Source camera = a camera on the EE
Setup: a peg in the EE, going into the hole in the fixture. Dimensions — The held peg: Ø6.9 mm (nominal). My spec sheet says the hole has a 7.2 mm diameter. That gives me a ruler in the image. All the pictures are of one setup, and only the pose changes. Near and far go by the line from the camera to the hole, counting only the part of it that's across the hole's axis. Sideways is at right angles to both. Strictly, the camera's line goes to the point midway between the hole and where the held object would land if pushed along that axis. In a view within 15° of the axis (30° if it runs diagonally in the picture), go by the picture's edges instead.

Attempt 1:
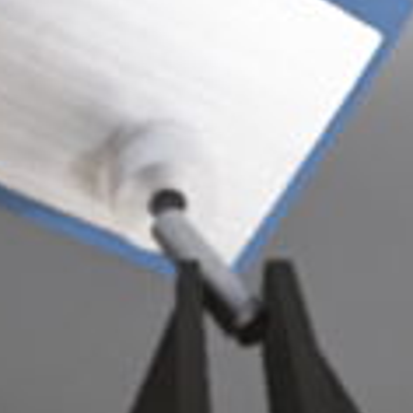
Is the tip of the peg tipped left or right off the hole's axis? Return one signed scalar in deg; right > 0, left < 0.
-12

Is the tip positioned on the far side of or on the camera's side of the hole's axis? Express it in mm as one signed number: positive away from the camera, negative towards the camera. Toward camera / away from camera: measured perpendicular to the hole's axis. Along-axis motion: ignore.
-2

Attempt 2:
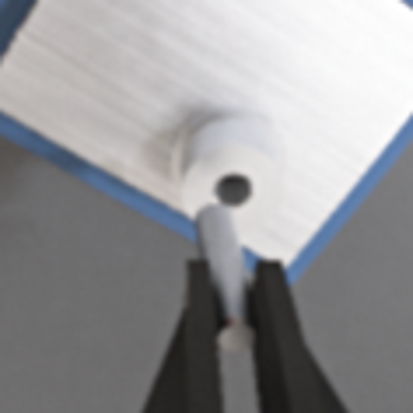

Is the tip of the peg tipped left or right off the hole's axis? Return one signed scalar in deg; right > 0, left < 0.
-3

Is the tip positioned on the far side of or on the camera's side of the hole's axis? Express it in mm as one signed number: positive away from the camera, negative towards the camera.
-2

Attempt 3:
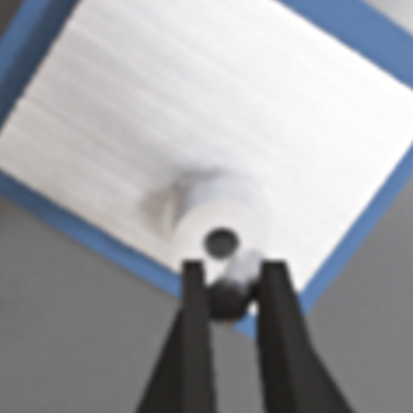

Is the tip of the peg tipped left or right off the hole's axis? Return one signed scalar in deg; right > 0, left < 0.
9

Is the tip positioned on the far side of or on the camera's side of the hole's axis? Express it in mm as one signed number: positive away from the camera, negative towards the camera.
-3

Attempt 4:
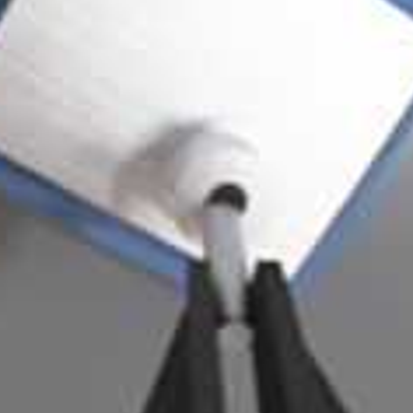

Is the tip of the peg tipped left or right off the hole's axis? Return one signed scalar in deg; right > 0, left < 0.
10

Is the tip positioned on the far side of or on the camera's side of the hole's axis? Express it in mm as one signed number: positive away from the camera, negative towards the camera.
2

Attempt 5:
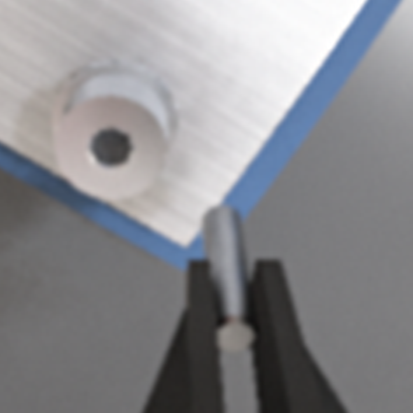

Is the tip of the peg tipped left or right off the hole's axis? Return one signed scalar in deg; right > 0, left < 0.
0

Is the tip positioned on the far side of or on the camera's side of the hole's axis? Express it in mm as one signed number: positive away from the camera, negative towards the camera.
12

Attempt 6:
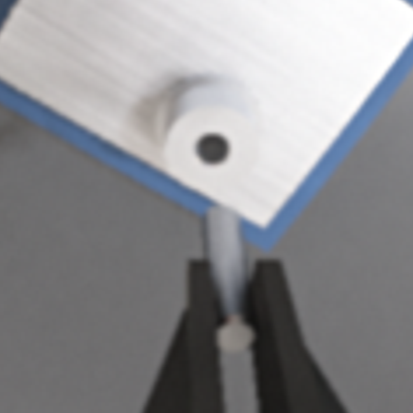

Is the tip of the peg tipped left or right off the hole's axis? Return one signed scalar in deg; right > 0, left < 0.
0

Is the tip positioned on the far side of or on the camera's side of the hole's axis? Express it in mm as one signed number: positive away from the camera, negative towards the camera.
0

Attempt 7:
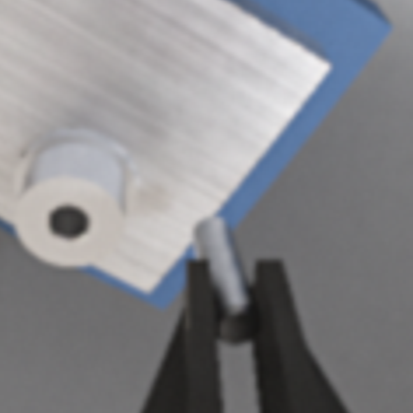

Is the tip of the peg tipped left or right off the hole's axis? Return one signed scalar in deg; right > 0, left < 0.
-3

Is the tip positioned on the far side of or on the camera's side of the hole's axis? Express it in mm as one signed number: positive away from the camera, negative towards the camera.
0
